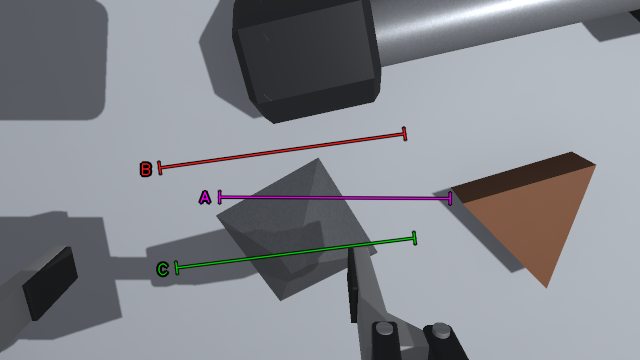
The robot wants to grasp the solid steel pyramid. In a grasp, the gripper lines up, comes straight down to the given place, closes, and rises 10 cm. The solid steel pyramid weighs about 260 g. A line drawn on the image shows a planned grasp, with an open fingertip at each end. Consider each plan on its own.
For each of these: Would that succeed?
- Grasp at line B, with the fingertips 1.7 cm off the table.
No.
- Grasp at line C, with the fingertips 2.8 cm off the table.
No.
